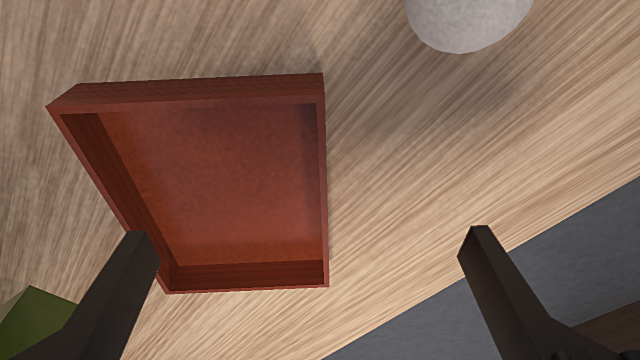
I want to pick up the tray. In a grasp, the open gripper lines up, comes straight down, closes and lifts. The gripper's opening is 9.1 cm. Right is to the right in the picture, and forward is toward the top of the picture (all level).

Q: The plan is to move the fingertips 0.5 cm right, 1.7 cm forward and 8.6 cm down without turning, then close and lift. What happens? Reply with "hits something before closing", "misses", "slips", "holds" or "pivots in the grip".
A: hits something before closing
